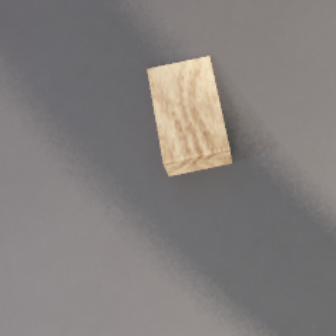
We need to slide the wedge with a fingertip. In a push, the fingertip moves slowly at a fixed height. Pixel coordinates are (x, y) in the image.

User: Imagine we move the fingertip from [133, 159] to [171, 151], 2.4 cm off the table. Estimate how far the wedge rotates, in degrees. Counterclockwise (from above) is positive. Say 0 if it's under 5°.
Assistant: 20
